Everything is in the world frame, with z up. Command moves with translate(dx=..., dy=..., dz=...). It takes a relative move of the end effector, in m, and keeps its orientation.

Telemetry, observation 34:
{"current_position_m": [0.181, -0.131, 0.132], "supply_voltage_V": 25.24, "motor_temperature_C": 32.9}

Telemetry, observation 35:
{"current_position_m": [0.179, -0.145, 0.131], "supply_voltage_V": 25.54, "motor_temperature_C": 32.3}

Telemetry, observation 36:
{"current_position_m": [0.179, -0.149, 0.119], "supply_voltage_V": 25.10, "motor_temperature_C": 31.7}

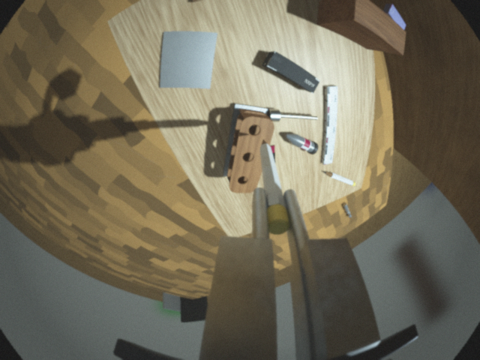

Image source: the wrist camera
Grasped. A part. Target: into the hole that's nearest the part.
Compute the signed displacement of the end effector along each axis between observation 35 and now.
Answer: [0.000, -0.004, -0.012]
